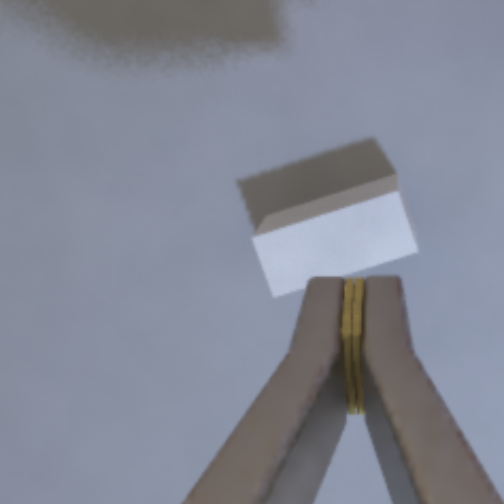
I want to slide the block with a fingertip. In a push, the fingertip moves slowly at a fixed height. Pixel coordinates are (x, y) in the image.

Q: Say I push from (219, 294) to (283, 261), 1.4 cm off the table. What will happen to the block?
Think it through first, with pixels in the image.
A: In the image, it goes mostly right.
The center of mass is at (338, 232).
The push's line passes through the center of mass.
Pushing right, through the center of mass, slides it with almost no turn.
Answer: It slides along with almost no turn.
